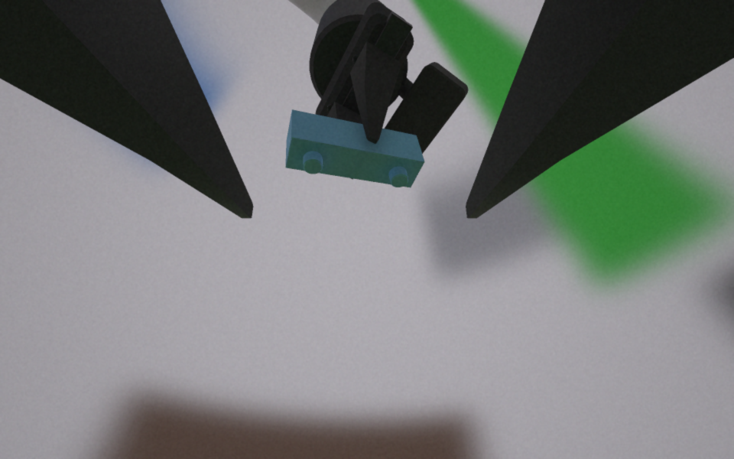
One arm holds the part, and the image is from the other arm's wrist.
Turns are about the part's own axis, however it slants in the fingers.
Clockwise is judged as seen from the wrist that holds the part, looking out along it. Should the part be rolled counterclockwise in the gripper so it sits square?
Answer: yes

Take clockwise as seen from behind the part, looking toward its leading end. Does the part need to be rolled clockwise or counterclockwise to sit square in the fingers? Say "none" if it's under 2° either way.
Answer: counterclockwise

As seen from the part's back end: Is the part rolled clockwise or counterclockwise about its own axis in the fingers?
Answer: clockwise

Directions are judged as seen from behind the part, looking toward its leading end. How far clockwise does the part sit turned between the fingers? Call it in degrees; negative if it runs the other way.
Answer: +13
